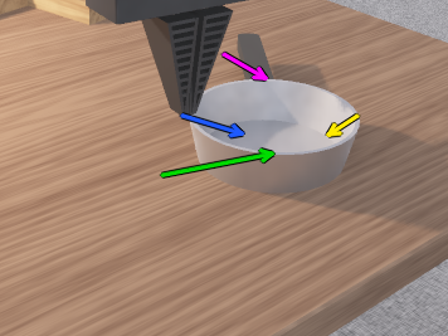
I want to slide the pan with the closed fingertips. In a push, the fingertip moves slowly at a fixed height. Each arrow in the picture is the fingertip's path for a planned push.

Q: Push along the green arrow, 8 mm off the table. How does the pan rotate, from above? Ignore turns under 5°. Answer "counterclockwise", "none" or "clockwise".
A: counterclockwise
